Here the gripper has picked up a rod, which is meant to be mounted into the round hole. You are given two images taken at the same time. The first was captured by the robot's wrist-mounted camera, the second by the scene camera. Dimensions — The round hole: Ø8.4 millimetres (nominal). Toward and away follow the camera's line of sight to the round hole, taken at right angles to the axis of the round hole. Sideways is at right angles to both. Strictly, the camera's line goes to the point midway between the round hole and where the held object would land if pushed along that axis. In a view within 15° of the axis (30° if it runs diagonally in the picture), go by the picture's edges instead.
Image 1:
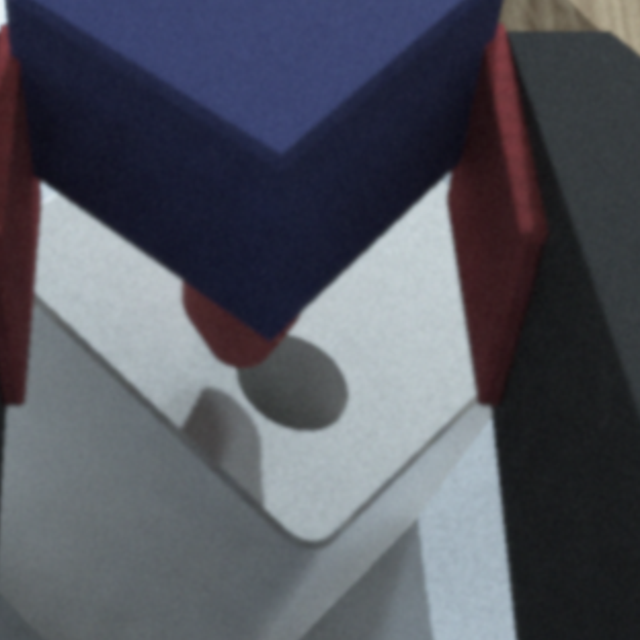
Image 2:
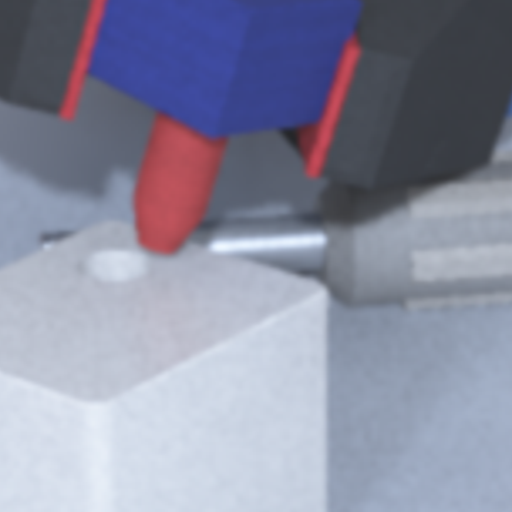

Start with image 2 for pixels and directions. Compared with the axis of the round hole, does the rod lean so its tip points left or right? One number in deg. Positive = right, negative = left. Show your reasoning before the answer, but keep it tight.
Tip at (156, 244)
20 mm back along its center line: (207, 76)
If it were straight, that would be at (152, 73)
The difference has a component of 54.6 px right
At about 9.53 px/mm, that's 54.6 / 9.53 = 5.7 mm
Its back end leans asin(5.7 / 20) = 17° that way, so its tip points left
Final answer: -17

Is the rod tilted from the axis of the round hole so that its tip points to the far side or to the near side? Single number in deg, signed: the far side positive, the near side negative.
-2

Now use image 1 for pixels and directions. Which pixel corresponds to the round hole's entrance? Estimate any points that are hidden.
(292, 381)

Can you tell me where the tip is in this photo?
(240, 341)

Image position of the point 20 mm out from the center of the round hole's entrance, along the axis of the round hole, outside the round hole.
(402, 188)

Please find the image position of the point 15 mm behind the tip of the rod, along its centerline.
(247, 194)

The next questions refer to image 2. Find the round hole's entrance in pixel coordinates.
(114, 265)

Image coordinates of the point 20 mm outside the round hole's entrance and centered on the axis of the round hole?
(109, 95)

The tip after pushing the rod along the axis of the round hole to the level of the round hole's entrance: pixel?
(157, 266)

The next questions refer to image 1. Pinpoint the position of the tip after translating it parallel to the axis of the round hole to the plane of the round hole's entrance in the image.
(229, 363)
